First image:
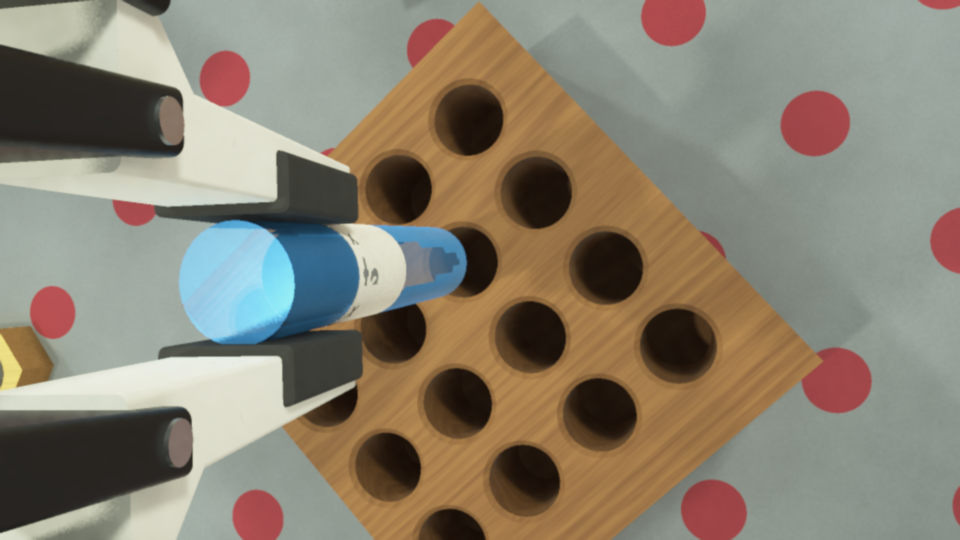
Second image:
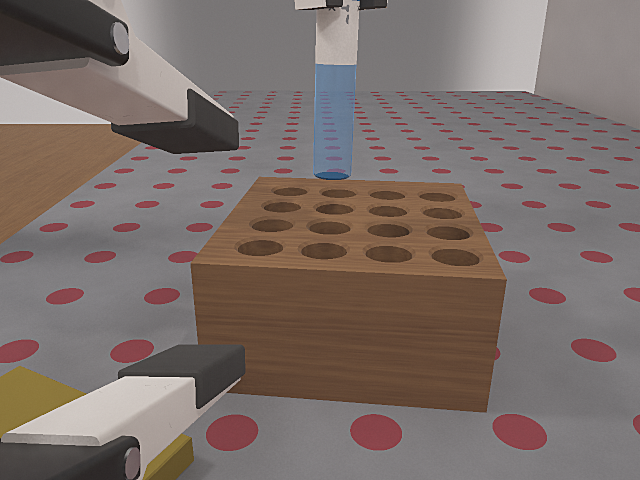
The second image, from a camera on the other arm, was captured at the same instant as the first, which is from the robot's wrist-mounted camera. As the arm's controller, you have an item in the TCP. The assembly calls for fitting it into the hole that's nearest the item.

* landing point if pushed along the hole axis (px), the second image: (331, 226)
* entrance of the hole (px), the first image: (461, 262)
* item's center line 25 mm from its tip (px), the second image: (334, 119)
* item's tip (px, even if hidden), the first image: (433, 262)
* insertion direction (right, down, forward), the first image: [0.23, -0.01, 0.97]
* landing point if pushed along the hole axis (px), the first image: (458, 262)

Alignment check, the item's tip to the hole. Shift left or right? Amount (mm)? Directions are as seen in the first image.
0.9 mm right
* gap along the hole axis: 24.4 mm
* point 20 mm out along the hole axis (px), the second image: (330, 184)
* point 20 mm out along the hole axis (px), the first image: (441, 262)
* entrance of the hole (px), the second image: (329, 225)
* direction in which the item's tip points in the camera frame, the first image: [0.23, -0.04, 0.97]
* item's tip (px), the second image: (332, 175)

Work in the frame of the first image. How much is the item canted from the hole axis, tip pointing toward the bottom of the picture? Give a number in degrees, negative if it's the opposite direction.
-1.8

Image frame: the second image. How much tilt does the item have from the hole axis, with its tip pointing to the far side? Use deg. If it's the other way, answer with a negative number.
-1.3

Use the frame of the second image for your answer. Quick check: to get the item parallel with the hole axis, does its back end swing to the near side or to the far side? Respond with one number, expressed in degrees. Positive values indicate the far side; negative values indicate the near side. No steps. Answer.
-1.3
